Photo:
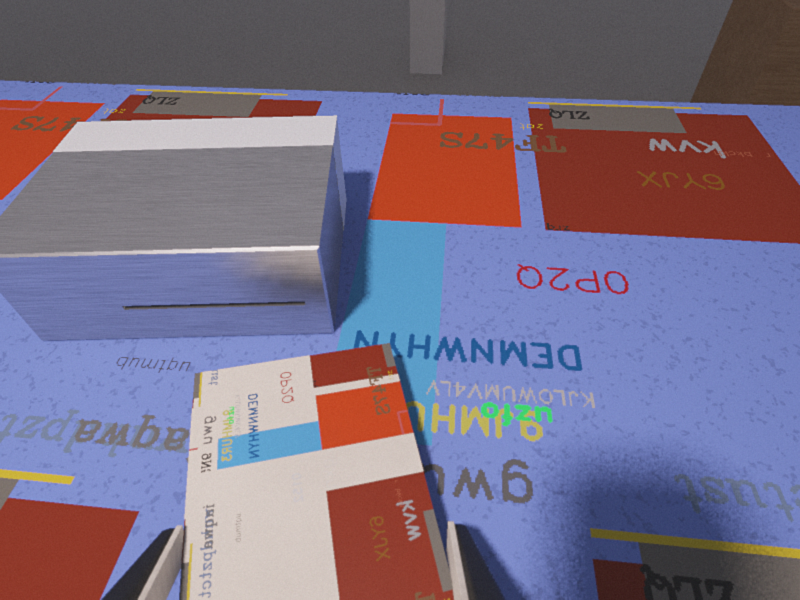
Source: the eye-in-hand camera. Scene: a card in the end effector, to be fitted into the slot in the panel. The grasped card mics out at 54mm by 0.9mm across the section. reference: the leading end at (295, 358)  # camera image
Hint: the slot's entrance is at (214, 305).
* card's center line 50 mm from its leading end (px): (313, 542)
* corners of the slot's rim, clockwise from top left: (123, 305), (302, 301), (303, 305), (126, 309)
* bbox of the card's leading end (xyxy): [199, 343, 384, 373]
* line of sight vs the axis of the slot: 50 deg
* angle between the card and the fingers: 31 deg
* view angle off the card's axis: 52 deg
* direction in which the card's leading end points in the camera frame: [-0.22, -0.71, 0.67]
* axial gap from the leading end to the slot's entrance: 18.2 mm
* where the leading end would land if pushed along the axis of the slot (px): (302, 309)
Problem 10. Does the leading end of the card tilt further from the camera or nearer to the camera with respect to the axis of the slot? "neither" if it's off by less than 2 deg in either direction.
further
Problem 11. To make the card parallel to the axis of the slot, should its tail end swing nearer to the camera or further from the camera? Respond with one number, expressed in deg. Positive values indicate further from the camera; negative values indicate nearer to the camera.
4
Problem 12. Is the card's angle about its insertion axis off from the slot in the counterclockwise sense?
No.
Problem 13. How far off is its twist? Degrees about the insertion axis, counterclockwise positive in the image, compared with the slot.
-3
